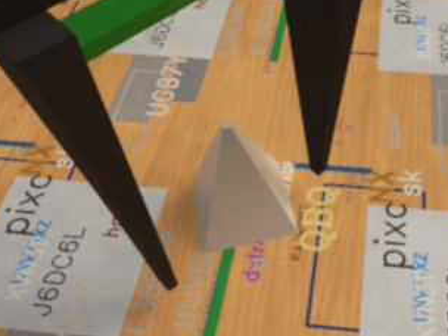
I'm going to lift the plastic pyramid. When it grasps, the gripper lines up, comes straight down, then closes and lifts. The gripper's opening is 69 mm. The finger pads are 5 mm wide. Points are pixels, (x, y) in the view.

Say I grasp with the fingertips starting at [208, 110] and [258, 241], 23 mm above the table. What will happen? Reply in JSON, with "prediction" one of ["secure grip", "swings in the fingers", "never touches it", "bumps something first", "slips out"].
{"prediction": "secure grip"}
